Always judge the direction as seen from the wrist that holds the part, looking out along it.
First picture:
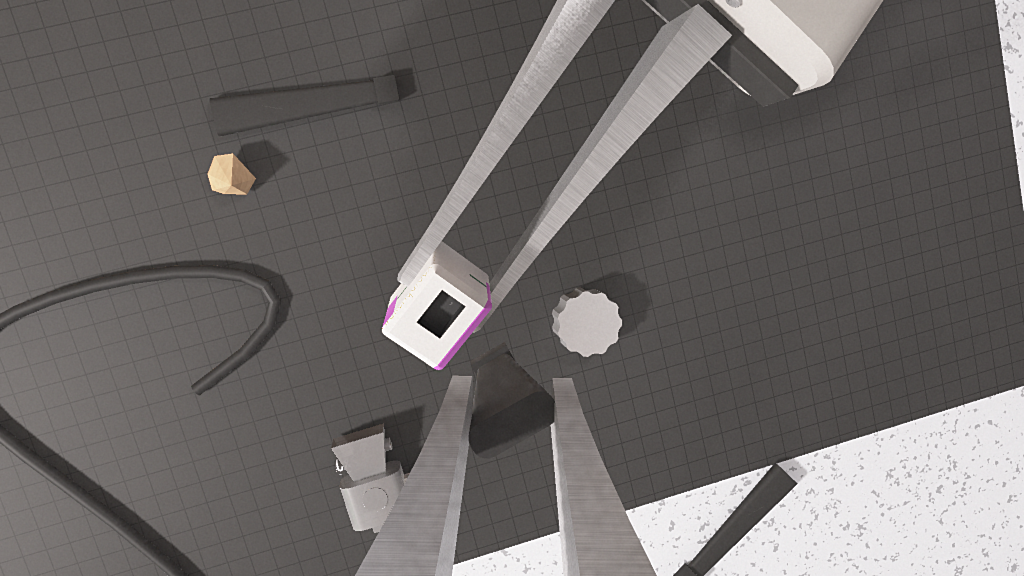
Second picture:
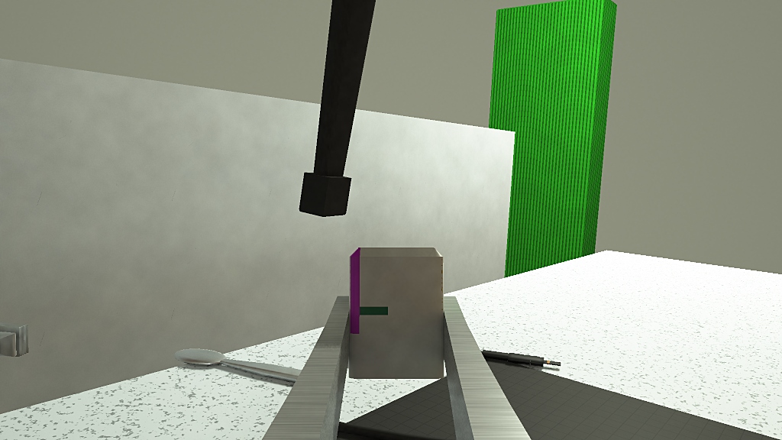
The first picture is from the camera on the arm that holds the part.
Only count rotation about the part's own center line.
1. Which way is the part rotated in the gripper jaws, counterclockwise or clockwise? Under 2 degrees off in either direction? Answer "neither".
Counterclockwise

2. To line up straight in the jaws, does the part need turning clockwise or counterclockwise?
Clockwise
